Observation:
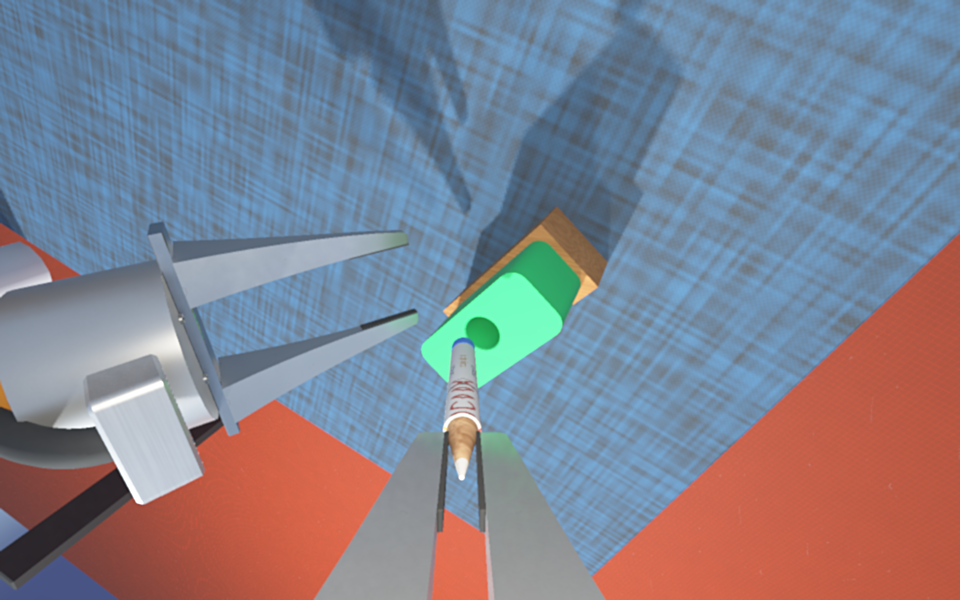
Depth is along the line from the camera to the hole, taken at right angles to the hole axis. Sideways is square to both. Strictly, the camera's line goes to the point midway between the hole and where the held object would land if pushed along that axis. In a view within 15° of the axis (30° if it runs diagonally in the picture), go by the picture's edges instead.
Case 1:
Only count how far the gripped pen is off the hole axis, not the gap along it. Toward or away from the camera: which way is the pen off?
Toward the camera

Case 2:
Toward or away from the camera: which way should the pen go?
Away from the camera

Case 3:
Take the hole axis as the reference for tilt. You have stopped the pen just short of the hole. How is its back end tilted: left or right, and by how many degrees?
Right, 10.0°

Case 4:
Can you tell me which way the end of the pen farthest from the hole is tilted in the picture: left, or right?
Right

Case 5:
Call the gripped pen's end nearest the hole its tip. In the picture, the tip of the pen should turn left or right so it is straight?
right

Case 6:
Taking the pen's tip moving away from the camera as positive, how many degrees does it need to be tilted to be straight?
-27.2°

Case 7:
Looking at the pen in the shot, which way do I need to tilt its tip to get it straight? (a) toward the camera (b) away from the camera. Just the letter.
a
